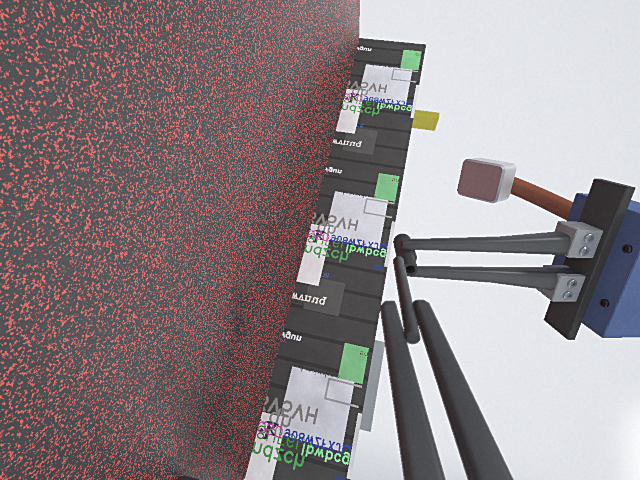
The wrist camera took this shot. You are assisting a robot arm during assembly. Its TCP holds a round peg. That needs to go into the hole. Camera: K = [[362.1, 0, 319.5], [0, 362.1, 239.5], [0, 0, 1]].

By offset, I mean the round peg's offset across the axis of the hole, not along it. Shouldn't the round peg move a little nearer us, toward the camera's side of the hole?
No
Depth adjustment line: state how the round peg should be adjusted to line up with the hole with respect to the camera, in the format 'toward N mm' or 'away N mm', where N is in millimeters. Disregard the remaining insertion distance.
away 20.8 mm
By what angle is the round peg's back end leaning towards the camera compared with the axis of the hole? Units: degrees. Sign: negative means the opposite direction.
-1.1
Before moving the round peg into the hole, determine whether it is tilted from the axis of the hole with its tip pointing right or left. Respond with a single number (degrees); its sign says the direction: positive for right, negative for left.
1.0
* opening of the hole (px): x=410, y=269
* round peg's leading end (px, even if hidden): x=398, y=260
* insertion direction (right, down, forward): [0.11, -0.36, 0.93]
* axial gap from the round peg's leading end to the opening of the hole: 30.1 mm
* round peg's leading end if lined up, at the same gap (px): x=418, y=299
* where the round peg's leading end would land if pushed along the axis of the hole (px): x=392, y=236
